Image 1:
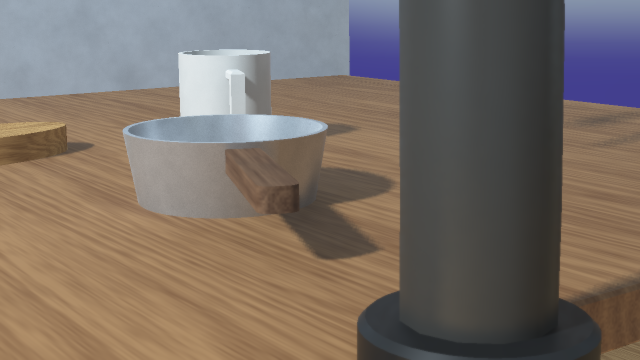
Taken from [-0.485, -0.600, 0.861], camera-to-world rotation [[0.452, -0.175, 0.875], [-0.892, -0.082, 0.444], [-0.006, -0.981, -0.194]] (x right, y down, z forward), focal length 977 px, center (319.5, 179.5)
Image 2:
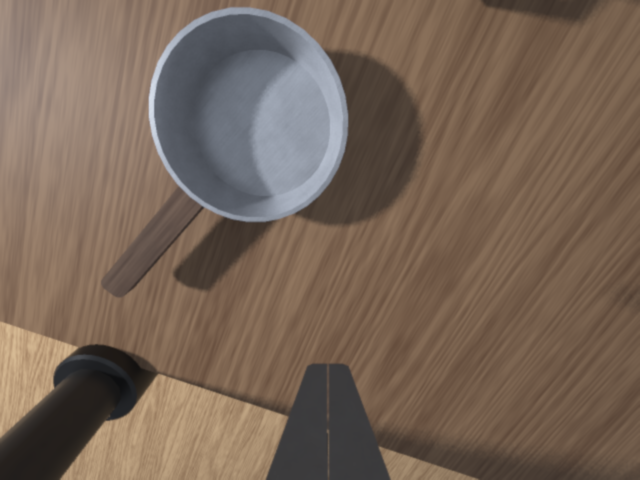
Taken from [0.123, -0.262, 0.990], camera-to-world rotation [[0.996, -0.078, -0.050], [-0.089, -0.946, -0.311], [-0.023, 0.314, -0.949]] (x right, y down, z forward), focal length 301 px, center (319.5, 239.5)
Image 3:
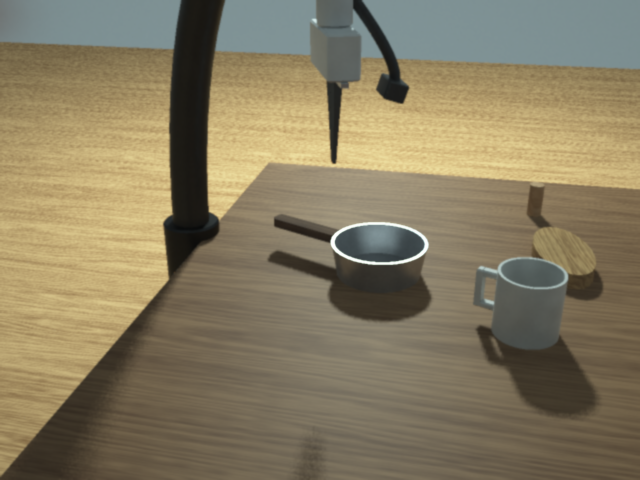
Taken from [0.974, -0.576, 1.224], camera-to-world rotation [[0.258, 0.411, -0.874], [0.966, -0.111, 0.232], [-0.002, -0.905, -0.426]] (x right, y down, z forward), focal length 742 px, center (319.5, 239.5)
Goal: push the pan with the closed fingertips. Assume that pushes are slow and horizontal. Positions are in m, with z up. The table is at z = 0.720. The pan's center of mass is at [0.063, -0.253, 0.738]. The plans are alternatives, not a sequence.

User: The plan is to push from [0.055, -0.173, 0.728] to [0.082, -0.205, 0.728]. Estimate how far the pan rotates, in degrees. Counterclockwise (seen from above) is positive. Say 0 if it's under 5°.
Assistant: -19

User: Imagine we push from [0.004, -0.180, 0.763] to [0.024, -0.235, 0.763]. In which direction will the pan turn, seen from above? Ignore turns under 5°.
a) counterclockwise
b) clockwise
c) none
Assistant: a

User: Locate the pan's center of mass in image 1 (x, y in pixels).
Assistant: [229, 174]

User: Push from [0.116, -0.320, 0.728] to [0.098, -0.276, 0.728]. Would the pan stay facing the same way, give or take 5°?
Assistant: No.

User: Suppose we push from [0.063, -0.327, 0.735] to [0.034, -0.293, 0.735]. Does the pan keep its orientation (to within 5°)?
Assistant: No

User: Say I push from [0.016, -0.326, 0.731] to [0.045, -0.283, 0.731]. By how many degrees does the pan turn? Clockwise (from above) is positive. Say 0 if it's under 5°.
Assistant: 0

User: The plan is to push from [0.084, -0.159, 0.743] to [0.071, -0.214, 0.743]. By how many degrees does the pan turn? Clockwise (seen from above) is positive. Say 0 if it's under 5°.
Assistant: 0

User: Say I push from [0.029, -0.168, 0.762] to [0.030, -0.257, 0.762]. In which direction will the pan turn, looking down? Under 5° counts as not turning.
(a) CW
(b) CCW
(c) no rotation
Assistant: b

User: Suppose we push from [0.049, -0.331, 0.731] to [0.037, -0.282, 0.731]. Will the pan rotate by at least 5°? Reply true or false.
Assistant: true

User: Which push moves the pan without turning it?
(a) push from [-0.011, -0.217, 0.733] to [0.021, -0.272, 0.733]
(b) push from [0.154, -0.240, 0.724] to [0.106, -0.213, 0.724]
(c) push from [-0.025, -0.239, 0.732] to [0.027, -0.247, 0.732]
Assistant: (c)
